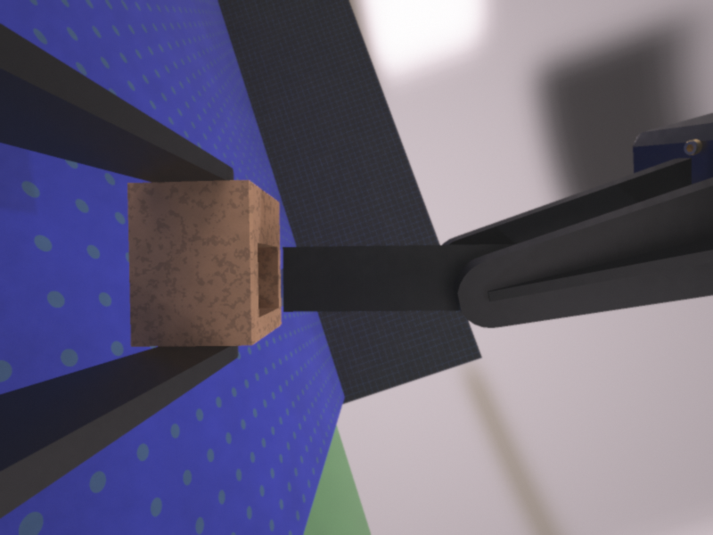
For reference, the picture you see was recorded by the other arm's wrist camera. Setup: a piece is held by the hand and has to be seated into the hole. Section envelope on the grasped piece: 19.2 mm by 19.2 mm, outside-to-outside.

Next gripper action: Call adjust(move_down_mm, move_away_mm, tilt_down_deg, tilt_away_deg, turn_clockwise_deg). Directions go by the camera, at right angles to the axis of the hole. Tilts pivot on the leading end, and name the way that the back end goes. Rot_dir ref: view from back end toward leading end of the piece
adjust(0.1, -0.1, 0, 0, 0)
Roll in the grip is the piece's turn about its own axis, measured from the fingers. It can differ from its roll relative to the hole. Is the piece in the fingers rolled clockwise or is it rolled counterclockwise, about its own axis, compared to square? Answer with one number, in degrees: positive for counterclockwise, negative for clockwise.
-16
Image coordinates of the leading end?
[290, 278]
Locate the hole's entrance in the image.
[269, 278]
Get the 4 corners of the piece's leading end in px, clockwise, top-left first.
[282, 247], [296, 250], [296, 304], [283, 311]
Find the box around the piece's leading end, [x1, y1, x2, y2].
[282, 247, 296, 311]
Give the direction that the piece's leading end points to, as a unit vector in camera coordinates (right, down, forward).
[-1.00, 0.01, 0.02]
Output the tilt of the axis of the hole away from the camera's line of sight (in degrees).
73
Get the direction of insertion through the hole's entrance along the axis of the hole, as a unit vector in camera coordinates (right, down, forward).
[-1.00, 0.02, 0.03]
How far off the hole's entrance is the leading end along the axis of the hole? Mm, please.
6.9 mm
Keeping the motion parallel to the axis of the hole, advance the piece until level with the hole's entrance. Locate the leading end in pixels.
[269, 278]
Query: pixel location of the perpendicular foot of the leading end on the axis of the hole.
[290, 278]
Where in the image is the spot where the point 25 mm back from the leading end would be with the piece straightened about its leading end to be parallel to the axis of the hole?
[367, 276]
